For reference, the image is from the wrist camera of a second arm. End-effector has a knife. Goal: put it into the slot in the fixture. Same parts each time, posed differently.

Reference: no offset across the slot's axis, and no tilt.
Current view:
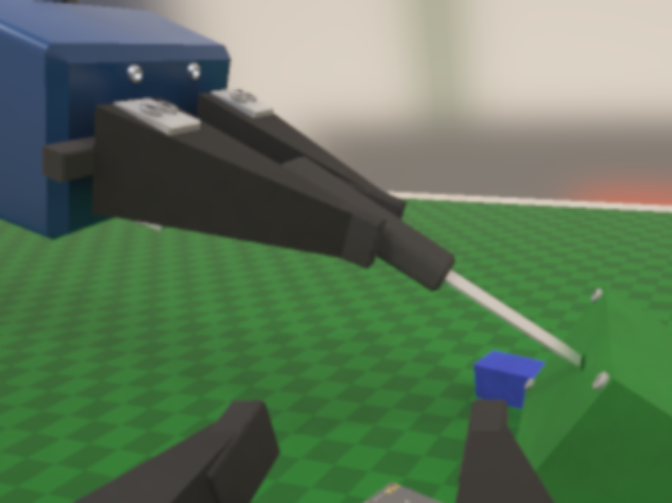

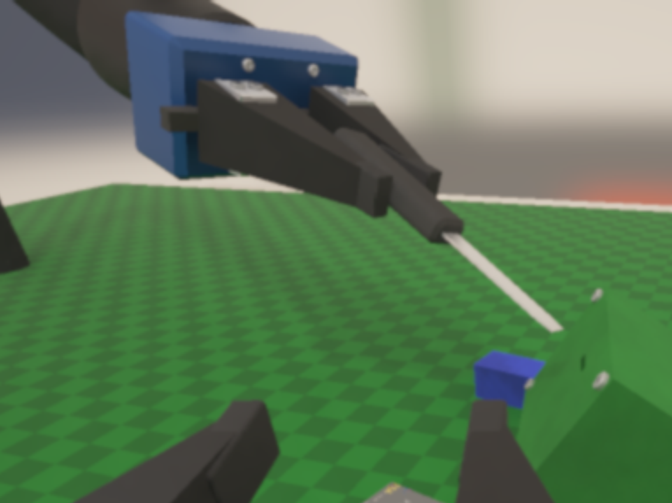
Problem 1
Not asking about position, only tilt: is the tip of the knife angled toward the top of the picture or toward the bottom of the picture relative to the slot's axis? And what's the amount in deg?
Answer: Down, 9°
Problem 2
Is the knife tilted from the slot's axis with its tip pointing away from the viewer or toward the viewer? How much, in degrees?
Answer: Toward, 26°

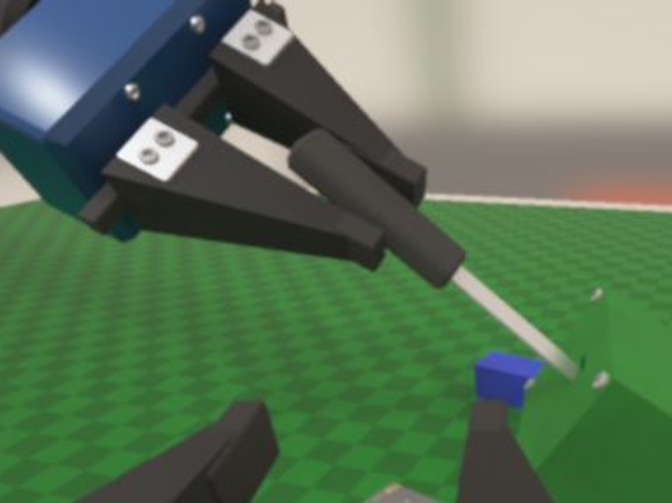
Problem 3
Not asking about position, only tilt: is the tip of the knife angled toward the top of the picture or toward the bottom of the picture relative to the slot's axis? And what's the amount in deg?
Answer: Down, 7°
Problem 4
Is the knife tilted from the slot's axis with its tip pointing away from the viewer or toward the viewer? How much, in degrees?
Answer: Away, 3°

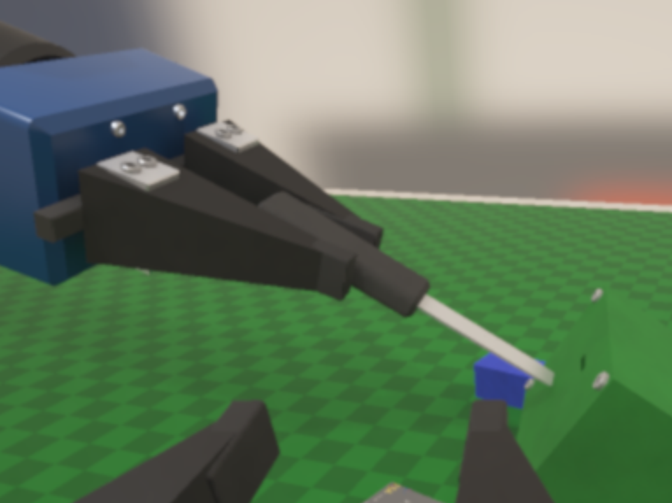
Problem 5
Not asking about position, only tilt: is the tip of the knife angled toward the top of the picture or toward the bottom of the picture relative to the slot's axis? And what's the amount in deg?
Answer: Up, 1°
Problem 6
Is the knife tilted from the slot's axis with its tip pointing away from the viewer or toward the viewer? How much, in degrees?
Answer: Toward, 2°

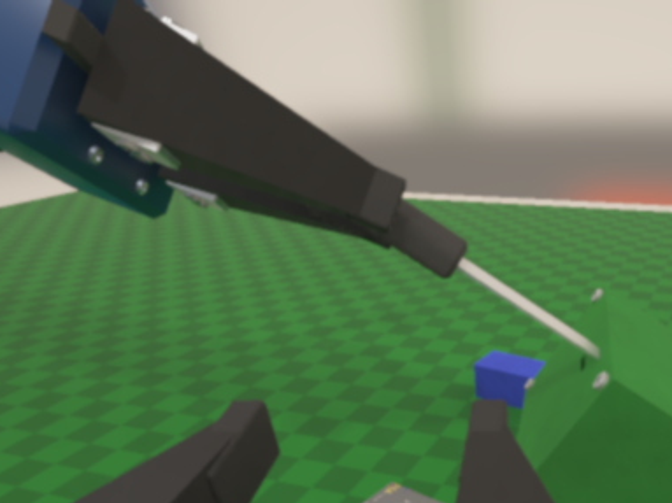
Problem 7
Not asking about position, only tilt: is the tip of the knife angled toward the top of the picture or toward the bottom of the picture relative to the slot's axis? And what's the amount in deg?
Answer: 0°
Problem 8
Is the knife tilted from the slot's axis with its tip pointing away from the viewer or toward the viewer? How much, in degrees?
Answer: 0°

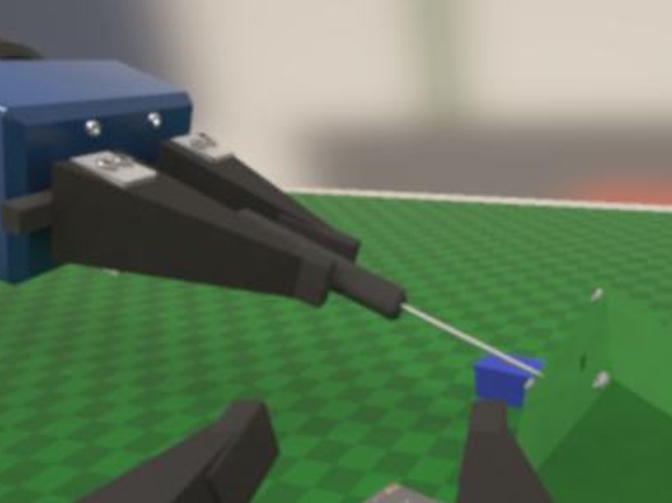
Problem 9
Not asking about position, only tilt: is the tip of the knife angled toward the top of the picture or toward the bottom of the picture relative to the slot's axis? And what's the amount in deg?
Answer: Up, 6°
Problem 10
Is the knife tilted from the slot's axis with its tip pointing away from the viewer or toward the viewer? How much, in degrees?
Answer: Toward, 3°

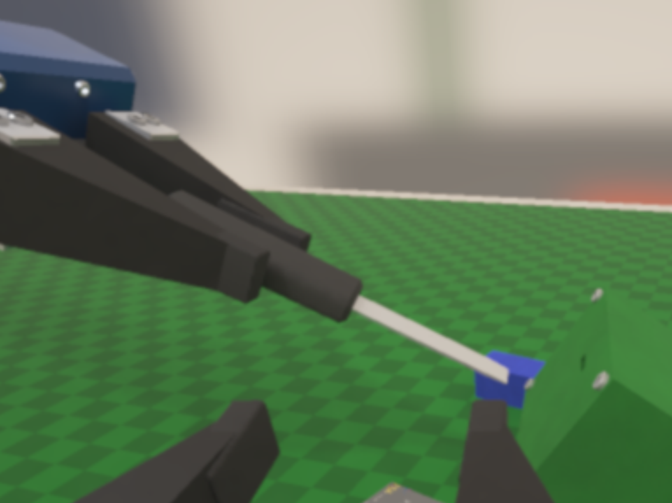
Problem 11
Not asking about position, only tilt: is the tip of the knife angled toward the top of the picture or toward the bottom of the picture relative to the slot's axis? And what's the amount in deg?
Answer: Up, 6°
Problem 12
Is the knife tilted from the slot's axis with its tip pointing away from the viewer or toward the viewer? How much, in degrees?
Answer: Away, 4°

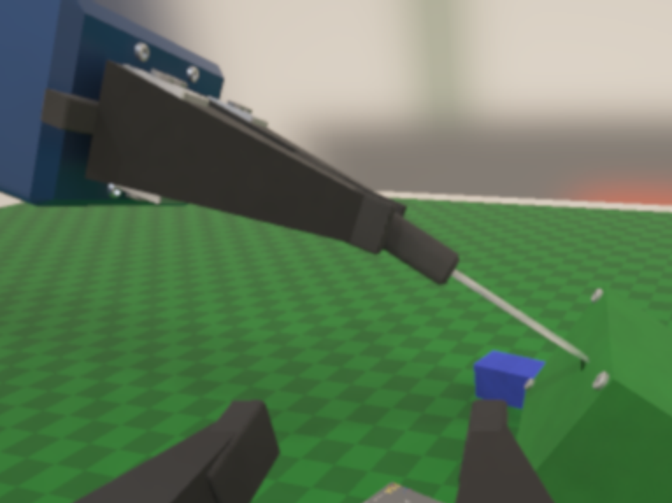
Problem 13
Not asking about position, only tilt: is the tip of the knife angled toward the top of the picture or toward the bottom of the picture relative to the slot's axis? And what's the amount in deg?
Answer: 0°
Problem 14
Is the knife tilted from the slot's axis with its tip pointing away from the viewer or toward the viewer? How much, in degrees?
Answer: 0°
